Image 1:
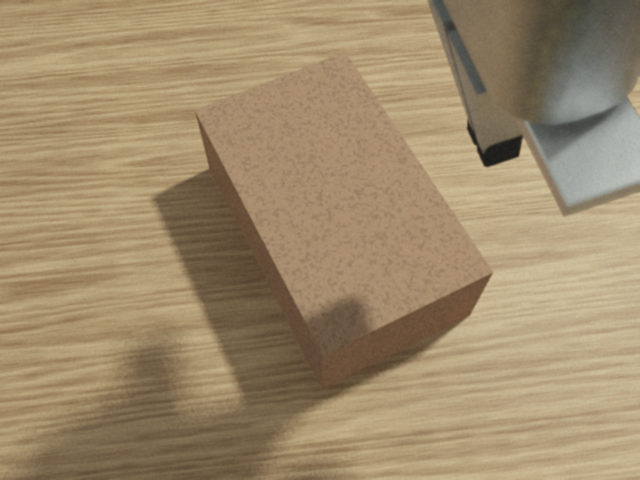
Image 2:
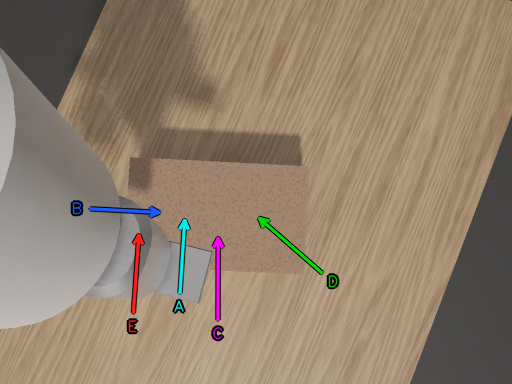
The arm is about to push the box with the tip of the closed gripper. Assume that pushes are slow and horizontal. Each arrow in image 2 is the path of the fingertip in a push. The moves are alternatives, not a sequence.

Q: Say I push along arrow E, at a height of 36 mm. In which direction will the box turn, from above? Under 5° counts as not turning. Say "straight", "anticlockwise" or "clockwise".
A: clockwise

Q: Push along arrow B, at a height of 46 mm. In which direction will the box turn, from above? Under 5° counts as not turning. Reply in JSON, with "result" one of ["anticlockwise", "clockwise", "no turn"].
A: {"result": "no turn"}
